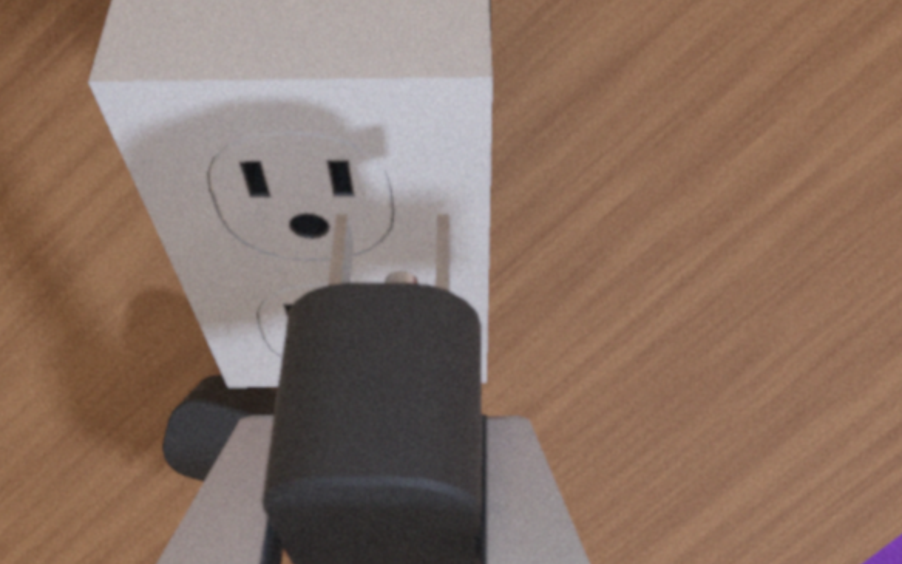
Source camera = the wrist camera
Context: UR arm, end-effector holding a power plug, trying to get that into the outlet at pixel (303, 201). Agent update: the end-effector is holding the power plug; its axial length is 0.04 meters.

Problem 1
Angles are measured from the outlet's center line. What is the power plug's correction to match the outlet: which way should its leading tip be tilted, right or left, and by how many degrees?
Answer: Left, 2 degrees
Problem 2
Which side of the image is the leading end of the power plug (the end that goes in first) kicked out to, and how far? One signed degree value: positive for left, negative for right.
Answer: -2°
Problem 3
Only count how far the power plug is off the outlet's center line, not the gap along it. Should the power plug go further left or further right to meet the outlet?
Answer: left
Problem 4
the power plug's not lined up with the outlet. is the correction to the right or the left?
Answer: to the left
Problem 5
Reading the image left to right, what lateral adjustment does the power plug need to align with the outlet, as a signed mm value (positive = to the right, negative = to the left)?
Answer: -13.8 mm
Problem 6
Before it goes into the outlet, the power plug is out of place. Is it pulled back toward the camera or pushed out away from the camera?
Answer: Pulled back
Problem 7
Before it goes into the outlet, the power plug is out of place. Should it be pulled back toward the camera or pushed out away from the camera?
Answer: Pushed out
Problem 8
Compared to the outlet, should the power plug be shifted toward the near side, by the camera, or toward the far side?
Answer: Toward the far side, 14.0 mm.
